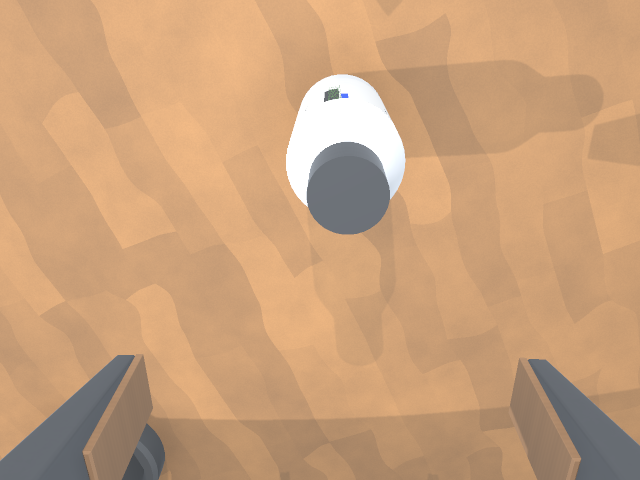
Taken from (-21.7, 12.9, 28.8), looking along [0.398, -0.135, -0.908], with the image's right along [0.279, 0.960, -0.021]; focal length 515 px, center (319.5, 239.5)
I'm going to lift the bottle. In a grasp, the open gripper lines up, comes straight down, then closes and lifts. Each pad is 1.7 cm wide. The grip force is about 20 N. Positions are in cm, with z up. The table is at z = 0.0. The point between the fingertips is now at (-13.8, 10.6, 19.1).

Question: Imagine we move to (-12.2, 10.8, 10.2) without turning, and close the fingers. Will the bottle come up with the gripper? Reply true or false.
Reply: false

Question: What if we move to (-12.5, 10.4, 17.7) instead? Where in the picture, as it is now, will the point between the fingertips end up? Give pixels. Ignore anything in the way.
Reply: (335, 384)

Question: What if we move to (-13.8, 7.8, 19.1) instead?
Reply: (218, 407)

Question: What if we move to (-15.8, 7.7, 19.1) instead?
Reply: (184, 340)

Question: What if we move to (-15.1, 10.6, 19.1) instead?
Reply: (314, 338)

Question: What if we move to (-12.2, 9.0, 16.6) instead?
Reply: (291, 376)

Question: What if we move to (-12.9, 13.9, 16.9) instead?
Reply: (453, 328)

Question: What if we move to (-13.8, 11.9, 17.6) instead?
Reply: (377, 335)

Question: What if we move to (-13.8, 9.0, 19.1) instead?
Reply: (265, 396)
